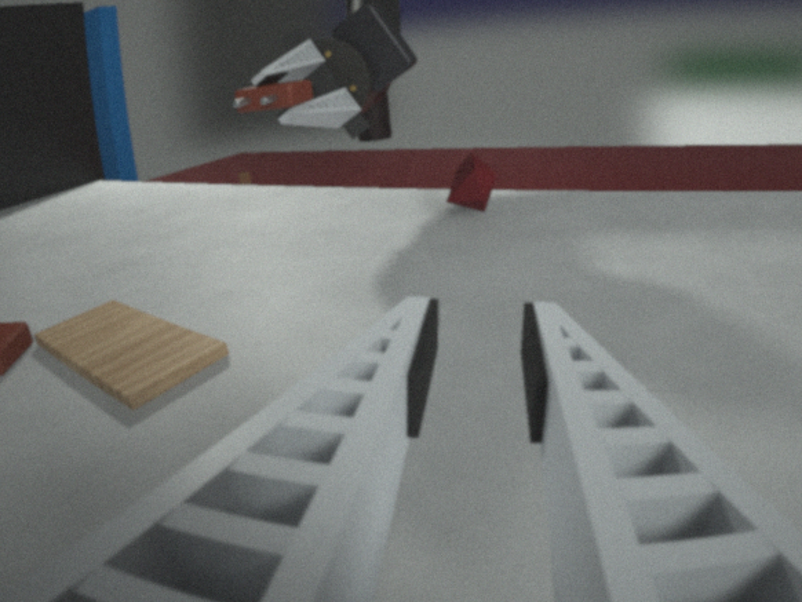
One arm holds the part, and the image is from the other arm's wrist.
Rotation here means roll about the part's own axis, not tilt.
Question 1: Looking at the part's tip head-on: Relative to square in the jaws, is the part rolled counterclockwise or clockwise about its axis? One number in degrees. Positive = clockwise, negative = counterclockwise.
31
